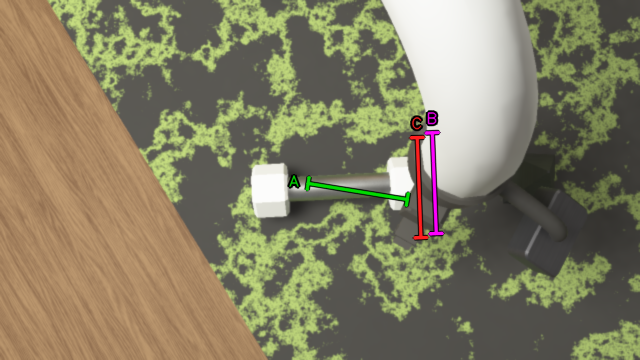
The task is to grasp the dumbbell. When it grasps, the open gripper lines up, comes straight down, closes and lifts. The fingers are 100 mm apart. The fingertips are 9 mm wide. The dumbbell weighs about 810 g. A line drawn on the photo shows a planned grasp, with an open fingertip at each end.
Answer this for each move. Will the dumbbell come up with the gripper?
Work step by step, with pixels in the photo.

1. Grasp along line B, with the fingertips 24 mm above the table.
Open fingertips: [432, 132] and [436, 233]
Way in: clear.
Between the pads: nothing. They close 5 mm to the side of it.
Answer: No.
